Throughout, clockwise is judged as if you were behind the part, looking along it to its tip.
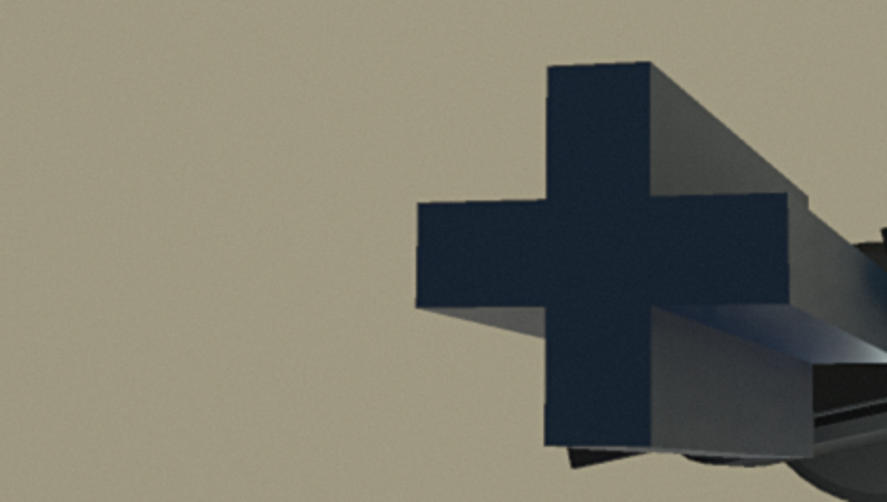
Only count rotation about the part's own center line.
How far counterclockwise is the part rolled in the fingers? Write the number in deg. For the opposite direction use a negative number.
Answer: 12
